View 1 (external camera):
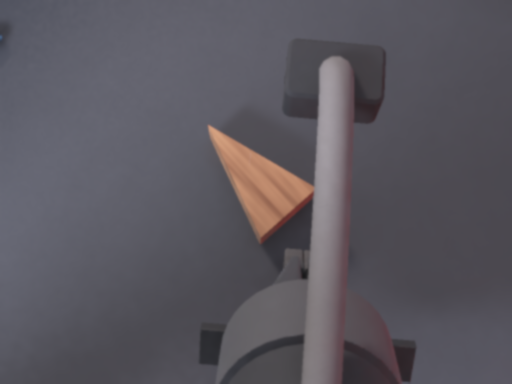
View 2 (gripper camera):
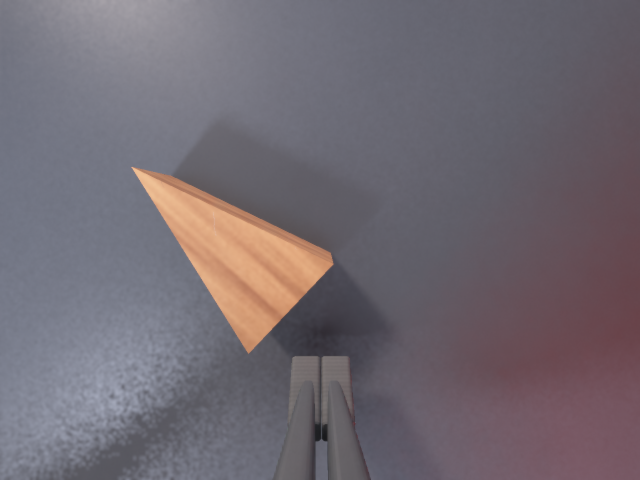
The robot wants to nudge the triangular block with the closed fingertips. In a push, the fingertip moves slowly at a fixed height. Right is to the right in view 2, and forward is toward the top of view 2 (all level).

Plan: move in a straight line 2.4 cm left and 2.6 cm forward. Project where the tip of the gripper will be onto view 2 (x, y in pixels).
[255, 299]

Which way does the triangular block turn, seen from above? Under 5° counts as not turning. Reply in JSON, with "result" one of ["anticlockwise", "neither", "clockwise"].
{"result": "clockwise"}
